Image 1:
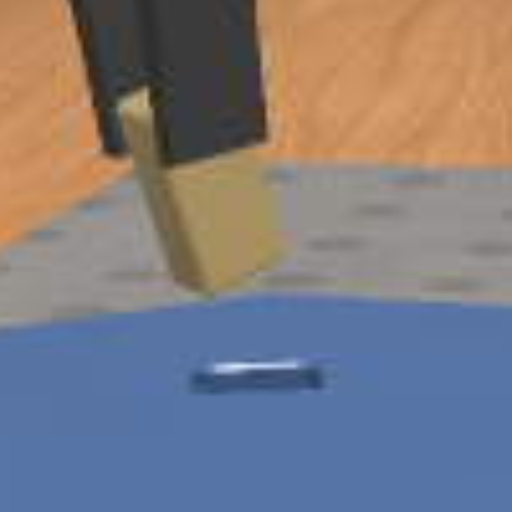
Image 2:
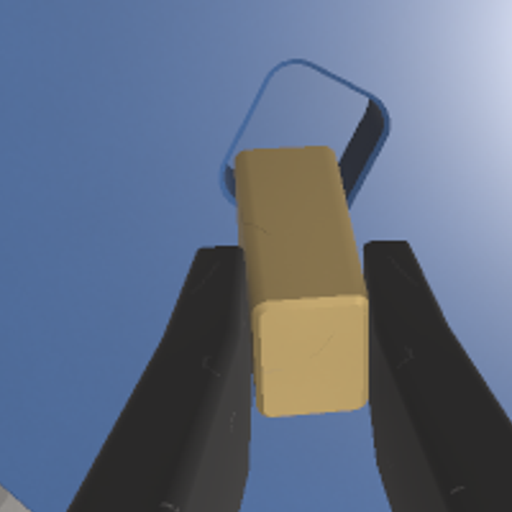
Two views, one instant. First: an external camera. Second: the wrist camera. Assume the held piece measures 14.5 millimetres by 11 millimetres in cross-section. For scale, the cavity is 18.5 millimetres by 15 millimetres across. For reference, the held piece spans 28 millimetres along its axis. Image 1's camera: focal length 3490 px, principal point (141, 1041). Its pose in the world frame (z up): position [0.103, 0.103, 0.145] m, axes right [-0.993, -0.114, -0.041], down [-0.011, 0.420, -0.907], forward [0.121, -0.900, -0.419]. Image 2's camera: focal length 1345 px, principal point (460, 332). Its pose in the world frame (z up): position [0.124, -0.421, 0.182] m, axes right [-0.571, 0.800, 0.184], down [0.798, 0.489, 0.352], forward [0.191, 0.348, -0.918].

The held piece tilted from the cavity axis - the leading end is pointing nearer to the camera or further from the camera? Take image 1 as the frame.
further
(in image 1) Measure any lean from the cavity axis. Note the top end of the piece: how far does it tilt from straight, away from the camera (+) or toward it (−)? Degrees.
-10°
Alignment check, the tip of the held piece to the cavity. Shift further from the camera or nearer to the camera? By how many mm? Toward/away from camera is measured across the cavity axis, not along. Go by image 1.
nearer, 1.9 mm
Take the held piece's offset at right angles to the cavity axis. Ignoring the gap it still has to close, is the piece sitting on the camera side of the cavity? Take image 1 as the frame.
No
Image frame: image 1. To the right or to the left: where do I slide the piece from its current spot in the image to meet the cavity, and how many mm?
To the right, 3.3 mm
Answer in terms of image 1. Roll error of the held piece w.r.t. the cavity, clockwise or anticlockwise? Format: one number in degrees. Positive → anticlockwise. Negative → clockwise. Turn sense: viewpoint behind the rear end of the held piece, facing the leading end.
30
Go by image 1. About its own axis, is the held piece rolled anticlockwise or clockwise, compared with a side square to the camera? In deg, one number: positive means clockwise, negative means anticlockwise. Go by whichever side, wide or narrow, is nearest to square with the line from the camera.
-25
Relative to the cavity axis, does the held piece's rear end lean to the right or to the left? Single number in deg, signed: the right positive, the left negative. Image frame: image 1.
-15
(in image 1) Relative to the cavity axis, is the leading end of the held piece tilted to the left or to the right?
right
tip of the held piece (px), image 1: (230, 270)
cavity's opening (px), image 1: (257, 377)
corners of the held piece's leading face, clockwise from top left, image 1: (176, 284), (250, 243), (286, 255), (210, 297)
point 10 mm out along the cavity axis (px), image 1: (255, 308)
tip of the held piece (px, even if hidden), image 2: (286, 200)
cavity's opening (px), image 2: (304, 151)
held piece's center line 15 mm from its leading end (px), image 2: (299, 281)
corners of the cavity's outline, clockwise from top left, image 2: (283, 54), (394, 112), (324, 243), (214, 191)
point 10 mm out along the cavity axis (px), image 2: (311, 171)
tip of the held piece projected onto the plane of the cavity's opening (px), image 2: (278, 168)
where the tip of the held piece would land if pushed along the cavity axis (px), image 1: (234, 374)
